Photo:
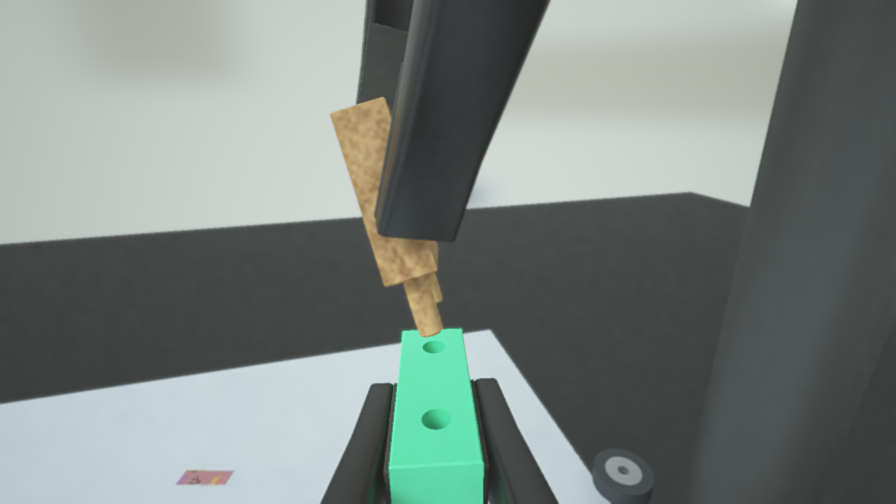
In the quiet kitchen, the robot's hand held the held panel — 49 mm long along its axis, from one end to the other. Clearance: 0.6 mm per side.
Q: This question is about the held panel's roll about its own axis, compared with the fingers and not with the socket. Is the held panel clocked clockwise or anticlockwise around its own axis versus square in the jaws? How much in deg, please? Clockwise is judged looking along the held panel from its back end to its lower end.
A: clockwise, 6°

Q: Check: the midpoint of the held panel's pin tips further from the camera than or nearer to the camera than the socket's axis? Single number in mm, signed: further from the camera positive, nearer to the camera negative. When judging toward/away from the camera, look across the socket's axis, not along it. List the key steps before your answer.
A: Lower end at (433, 316), socket at (435, 378)
Gap along the axis ≈ 14.0 mm
Pushed straight in, it lands at (434, 363)
Its miss has a component of 14.8 px further from the camera
Scale that way ≈ 2.33 px/mm
Offset = 14.8 / 2.33 = 6.4 mm
Answer: 6.4

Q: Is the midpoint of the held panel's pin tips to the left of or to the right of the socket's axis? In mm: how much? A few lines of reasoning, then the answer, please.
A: Lower end at (433, 316), socket at (435, 378)
Gap along the axis ≈ 14.0 mm
Pushed straight in, it lands at (434, 363)
Its miss has a component of 0.0 px to the left
Scale that way ≈ 3.91 px/mm
Offset = 0.0 / 3.91 = 0.0 mm
Answer: 0.0 mm

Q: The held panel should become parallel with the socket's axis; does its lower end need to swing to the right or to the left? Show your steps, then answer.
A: Lower end at (433, 316)
30 mm back along its center line: (397, 201)
If it were straight, that would be at (430, 199)
The difference has a component of 33.3 px to the left
At about 4.23 px/mm, that's 33.3 / 4.23 = 7.9 mm
Its back end leans asin(7.9 / 30) = 15° that way, so its lower end points to the right
Answer: left

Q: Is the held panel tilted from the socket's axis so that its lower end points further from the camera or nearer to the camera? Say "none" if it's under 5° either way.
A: nearer

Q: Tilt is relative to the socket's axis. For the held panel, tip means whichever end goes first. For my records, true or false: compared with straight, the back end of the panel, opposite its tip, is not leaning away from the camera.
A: False
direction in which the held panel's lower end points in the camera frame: [0.28, 0.95, 0.11]
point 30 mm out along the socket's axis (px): (431, 266)
